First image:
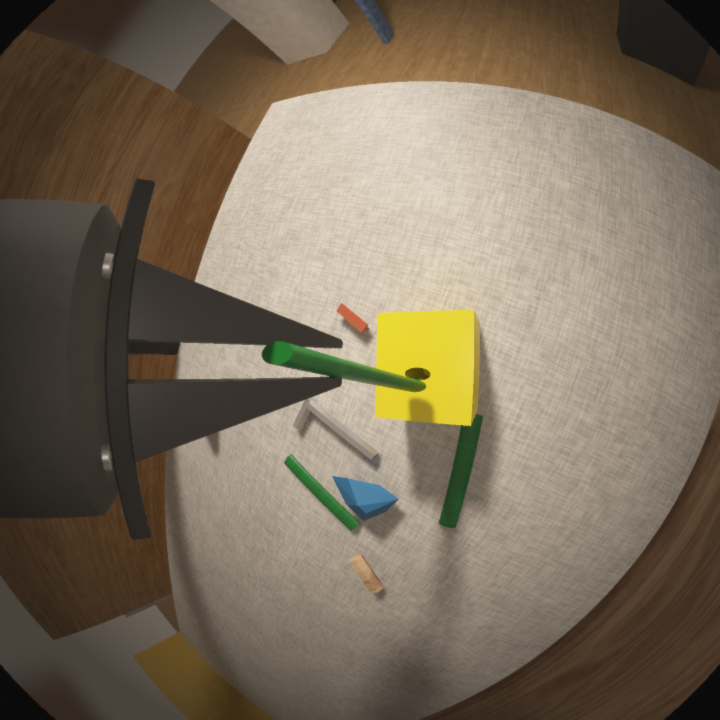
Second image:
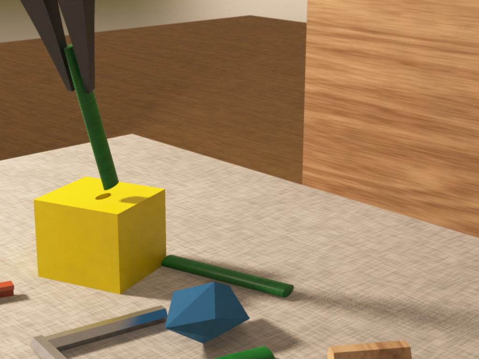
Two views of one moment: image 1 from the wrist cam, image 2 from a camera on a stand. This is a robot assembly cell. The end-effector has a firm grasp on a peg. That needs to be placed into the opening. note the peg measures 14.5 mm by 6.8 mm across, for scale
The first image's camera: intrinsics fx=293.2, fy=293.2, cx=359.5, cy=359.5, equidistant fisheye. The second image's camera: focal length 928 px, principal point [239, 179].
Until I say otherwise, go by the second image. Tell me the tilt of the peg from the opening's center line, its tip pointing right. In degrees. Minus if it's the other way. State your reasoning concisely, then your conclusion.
Tip at [111, 185]
50 mm back along its center line: [90, 110]
If it were straight, that would be at [108, 107]
The difference has a component of 18.4 px left
At about 1.65 px/mm, that's 18.4 / 1.65 = 11.2 mm
Its tail end leans asin(11.2 / 50) = 13° that way, so its tip points right
Answer: 13
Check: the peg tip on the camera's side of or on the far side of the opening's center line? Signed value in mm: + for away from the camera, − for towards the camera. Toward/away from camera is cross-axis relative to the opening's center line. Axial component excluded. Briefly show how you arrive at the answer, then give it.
The second image: tip at [111, 185], opening at [103, 196]
The first image: tip at [413, 385], opening at [417, 374]
Let g be the gap along the axis, d the offset away from the second image's camera, and s the offset to the right in the second image
s ≈ 5.1 mm
In the second image it looks 6.5 mm out along the axis: 0.95 g + 0.31 d = 6.5
In the first image it looks 2.9 mm out along the axis: 0.27 g - 0.88 d - 0.39 s = 2.9
Solving: g = 7.9 mm, d = -3.1 mm
Answer: -3.1
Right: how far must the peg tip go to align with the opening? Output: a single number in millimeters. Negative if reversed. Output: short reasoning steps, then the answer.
Tip at [111, 185], opening at [103, 196]
Gap along the axis ≈ 7.9 mm
Pushed straight in, it lands at [111, 197]
Its miss has a component of 8.2 px right
Scale that way ≈ 1.6 px/mm
Offset = 8.2 / 1.6 = 5.1 mm
Answer: -5.1
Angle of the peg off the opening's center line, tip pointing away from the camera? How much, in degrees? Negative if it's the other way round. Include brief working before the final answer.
If it were straight, the peg would be seen about 73° from end-on
It's seen about 71° from end-on
Its tail end leans 73 - 71 = 2° towards the camera, so its tip points away from the camera
Answer: 2
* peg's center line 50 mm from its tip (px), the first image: [360, 373]
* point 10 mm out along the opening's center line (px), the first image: [412, 374]
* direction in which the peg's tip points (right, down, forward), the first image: [0.57, 0.17, 0.80]
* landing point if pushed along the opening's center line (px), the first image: [417, 384]
